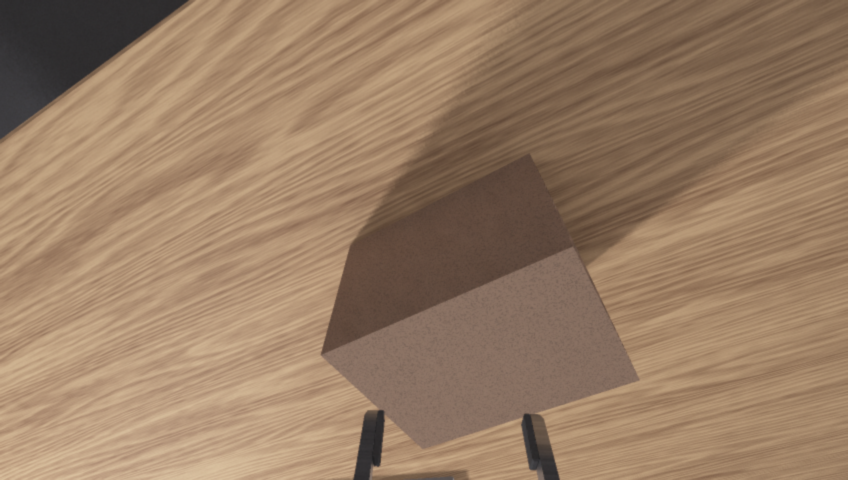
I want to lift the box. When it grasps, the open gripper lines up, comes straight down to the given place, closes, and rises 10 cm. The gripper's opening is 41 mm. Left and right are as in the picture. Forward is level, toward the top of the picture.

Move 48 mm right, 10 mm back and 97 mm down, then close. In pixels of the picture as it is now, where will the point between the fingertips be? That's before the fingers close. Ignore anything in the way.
[541, 252]

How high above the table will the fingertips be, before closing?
75 mm

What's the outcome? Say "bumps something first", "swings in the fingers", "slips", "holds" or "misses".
bumps something first

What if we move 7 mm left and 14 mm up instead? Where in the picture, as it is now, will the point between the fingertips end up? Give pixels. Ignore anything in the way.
[429, 461]

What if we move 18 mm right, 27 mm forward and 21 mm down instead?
[512, 300]

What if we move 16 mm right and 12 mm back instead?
[504, 440]

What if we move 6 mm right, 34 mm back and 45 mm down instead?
[459, 368]

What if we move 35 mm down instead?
[449, 330]

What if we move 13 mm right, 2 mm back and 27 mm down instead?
[487, 352]
